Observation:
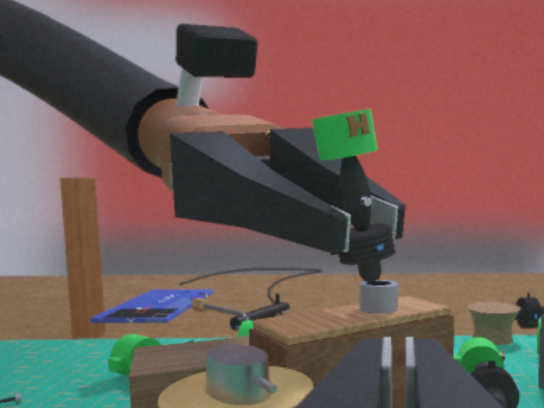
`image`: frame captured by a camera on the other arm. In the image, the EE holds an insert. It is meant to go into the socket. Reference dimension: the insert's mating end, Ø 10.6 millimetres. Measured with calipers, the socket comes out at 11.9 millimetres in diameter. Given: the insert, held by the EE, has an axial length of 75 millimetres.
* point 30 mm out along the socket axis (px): (378, 218)
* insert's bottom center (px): (371, 279)
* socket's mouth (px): (378, 283)
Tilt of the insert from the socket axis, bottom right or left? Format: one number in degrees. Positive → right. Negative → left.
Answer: 10
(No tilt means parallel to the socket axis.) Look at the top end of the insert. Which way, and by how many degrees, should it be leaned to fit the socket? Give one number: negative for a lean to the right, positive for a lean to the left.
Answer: -10°
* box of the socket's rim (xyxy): [366, 280, 391, 285]
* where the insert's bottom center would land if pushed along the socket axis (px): (371, 284)
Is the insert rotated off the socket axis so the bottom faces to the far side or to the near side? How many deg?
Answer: far side, 7 degrees
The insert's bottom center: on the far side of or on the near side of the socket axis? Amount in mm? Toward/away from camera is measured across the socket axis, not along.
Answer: Unclear from this view: probably between 16.0 mm to the near side and 0.0 mm. I'd look again from closer, or from another side.
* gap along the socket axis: 2.3 mm
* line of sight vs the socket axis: 80 degrees
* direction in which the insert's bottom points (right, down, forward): [0.17, 0.95, 0.24]
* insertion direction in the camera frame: [0.00, 0.99, 0.13]
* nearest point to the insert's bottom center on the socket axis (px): (378, 278)
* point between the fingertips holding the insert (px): (372, 229)
